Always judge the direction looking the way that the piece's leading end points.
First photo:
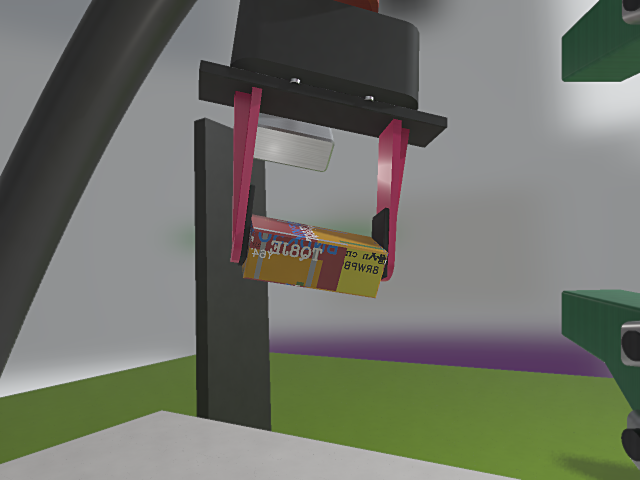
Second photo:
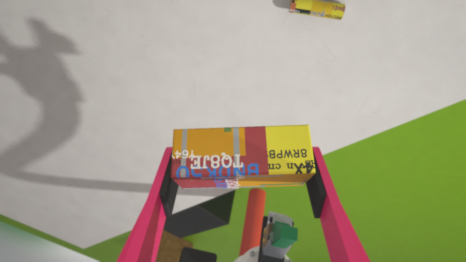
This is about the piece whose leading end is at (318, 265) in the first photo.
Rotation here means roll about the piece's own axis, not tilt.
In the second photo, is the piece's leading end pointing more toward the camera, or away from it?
Away
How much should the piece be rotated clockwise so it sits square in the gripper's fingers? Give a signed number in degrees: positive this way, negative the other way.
2
